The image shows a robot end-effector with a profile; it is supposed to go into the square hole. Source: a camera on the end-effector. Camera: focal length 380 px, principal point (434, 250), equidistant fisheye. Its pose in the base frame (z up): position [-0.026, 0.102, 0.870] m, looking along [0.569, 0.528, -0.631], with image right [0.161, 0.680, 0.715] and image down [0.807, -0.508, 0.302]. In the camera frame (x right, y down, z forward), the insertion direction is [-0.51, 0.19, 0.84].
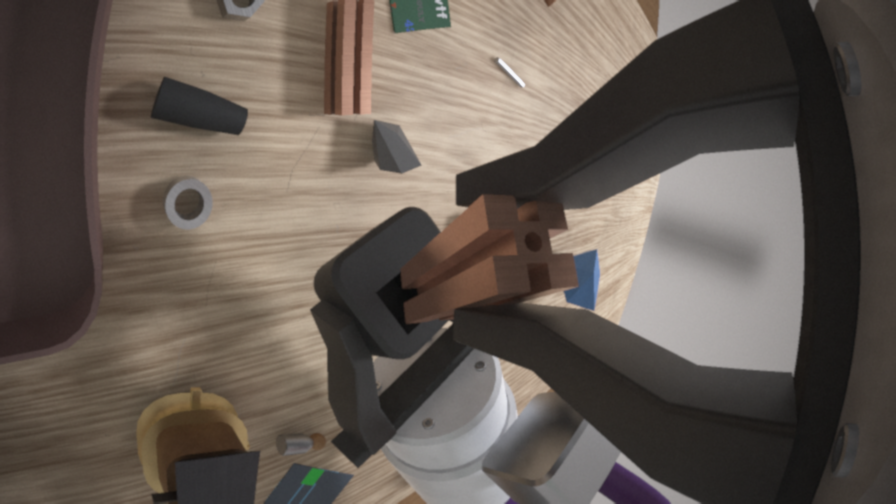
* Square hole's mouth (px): (410, 297)
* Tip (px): (429, 294)
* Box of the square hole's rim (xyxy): [375, 261, 442, 335]
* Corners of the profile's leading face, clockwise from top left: (400, 268), (451, 266), (457, 318), (405, 323)
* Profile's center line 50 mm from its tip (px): (527, 244)
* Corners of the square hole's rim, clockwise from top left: (375, 292), (413, 261), (442, 302), (407, 335)
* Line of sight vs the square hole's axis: 27°
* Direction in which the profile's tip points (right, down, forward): [-0.32, 0.26, 0.91]
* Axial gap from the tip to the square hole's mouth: 11.6 mm
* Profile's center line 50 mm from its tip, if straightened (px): (575, 264)
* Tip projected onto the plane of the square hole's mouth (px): (410, 297)
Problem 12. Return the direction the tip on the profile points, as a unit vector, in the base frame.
[0.68, 0.13, -0.72]
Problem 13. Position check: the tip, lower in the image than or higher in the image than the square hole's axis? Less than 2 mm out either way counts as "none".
none
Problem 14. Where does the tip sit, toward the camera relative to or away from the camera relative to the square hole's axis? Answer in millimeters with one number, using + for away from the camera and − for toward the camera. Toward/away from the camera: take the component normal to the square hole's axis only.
0.0
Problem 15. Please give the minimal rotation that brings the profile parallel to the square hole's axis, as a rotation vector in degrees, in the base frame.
[-6, 10, -4]
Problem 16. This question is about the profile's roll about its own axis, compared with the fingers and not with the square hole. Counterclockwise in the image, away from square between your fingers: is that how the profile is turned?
Yes
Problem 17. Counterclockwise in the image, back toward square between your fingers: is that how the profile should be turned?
No
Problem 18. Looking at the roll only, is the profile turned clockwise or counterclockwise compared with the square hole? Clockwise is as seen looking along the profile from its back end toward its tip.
Clockwise
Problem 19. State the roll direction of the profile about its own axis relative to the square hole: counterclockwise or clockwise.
Clockwise
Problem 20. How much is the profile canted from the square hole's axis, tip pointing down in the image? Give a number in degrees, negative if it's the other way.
5
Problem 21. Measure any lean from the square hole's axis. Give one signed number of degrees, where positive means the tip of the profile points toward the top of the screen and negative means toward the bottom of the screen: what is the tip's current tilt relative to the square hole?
-5
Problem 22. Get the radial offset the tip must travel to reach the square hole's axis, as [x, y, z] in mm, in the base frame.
[0.0, 0.0, 0.0]
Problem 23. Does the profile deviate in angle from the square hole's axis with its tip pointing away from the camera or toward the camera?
Away
